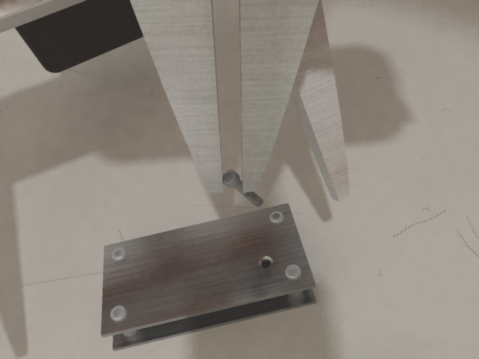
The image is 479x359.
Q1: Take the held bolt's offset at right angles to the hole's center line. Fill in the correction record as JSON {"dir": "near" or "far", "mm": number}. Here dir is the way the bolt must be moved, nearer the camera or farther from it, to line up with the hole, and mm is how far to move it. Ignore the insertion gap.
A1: {"dir": "near", "mm": 11.0}

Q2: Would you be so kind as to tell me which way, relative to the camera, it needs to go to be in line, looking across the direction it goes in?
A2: Toward the camera

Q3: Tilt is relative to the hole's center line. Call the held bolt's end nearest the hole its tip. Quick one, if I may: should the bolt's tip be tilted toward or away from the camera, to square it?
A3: Toward

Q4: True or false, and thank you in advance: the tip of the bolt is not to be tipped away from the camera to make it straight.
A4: True

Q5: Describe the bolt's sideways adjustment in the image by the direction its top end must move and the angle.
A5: Right, 26°

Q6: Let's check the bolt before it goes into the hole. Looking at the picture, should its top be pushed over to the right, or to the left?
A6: Right
